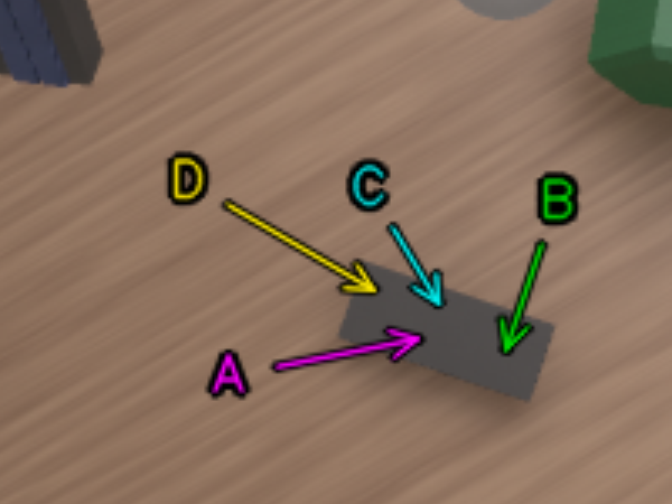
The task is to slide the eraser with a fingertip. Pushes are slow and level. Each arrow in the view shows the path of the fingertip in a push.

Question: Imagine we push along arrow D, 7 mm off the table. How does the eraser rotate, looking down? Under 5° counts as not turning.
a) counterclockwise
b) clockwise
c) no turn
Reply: c
